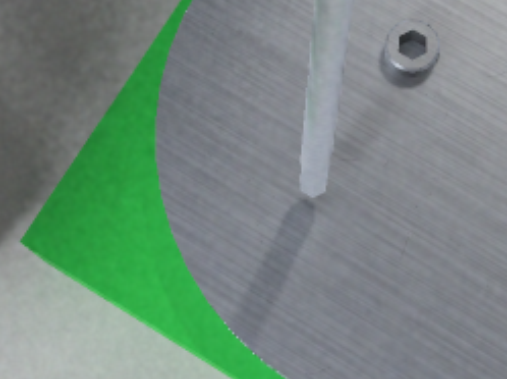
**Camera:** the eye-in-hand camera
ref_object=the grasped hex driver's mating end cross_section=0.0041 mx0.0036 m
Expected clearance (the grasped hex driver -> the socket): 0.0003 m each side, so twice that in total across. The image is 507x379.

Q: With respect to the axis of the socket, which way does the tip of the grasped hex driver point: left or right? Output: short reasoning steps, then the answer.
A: Tip at (312, 184)
50 mm back along its center line: (329, 38)
If it were straight, that would be at (297, 89)
The difference has a component of 32.5 px right
At about 9.07 px/mm, that's 32.5 / 9.07 = 3.6 mm
Its upper end leans asin(3.6 / 50) = 4° that way, so its tip points left
Final answer: Left
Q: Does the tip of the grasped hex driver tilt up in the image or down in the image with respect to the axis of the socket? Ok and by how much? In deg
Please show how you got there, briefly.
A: Tip at (312, 184)
50 mm back along its center line: (329, 38)
If it were straight, that would be at (297, 89)
The difference has a component of 51.4 px up in the image
At about 8.7 px/mm, that's 51.4 / 8.7 = 5.9 mm
Its upper end leans asin(5.9 / 50) = 7° that way, so its tip points down in the image
Final answer: Down, 7°
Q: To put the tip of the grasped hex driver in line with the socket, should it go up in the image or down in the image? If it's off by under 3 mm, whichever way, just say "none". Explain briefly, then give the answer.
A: Tip at (312, 184), socket at (412, 44)
Gap along the axis ≈ 1.4 mm
Pushed straight in, it lands at (313, 186)
Its miss has a component of 141.6 px down in the image
Scale that way ≈ 6.72 px/mm
Offset = 141.6 / 6.72 = 21.1 mm
Final answer: Up
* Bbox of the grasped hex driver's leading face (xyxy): [300, 171, 325, 197]
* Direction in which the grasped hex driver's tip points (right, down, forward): [-0.05, 0.38, 0.93]
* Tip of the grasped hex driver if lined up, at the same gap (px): (413, 41)
